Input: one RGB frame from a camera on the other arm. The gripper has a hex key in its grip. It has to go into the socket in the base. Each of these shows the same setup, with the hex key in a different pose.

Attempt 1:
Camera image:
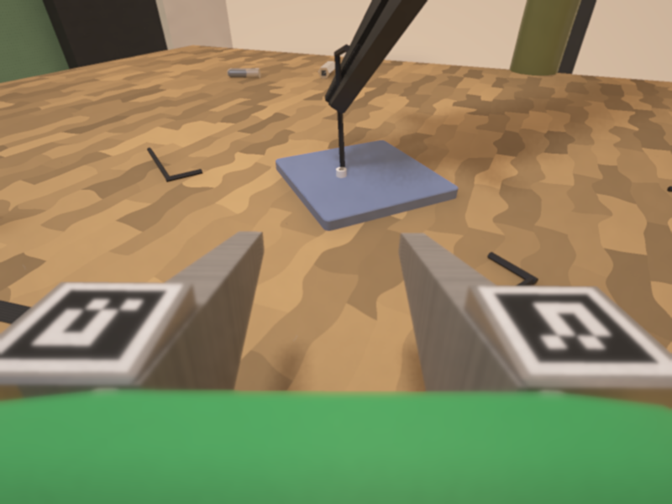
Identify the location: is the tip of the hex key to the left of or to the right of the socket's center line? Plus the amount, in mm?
0.7 mm right
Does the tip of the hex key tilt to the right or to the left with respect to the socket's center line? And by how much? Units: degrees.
3° right
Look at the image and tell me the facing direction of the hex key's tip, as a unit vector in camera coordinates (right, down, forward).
[0.05, 0.93, 0.37]

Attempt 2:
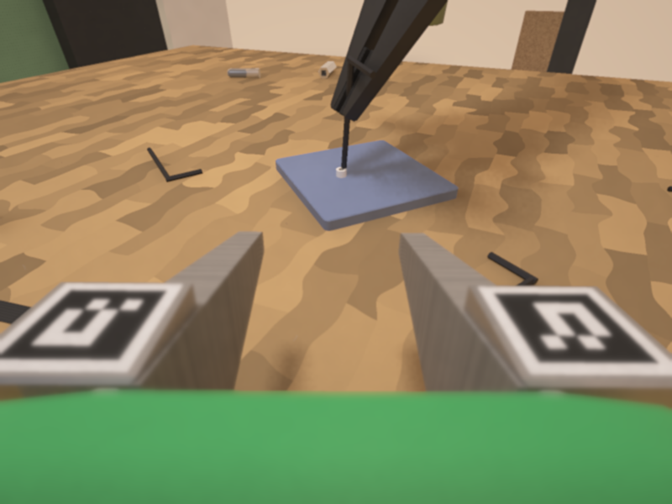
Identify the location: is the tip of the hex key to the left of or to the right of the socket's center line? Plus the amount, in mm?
1.5 mm right
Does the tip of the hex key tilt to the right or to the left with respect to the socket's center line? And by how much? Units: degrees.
3° left
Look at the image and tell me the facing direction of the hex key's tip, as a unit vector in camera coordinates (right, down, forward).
[-0.05, 0.72, 0.70]

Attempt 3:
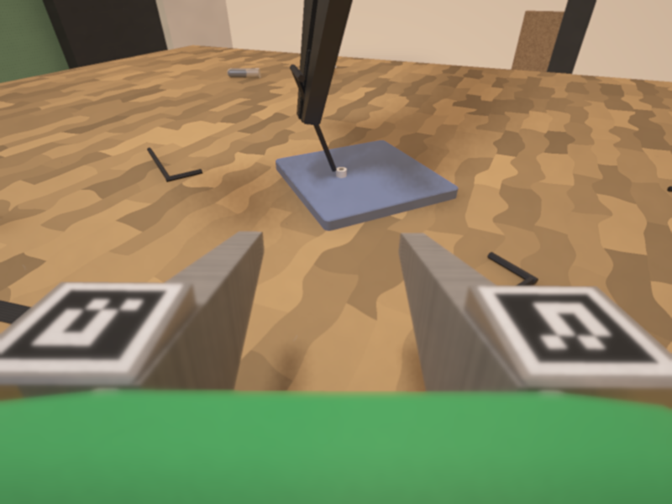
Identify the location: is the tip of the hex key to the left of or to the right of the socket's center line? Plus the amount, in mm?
4.2 mm left
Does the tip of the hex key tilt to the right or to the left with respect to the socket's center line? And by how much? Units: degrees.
19° right
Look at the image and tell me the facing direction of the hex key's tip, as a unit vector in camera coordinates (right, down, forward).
[0.33, 0.69, 0.64]

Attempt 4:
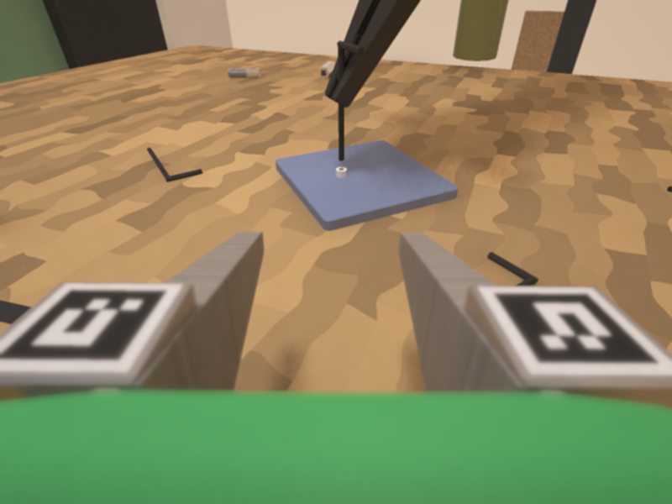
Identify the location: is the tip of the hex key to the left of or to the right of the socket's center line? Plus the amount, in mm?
0.0 mm
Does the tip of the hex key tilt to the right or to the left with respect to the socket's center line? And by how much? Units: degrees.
0°
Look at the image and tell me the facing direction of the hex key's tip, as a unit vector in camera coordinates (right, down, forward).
[0.01, 0.80, 0.60]

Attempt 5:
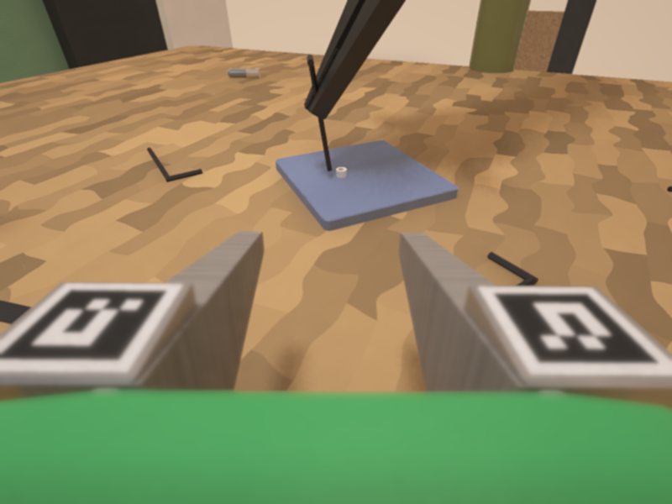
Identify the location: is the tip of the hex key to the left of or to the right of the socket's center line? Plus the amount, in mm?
7.1 mm left
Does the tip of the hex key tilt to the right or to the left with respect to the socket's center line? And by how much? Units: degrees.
8° right
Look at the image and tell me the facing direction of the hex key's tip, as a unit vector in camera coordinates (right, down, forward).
[0.16, 0.82, 0.54]
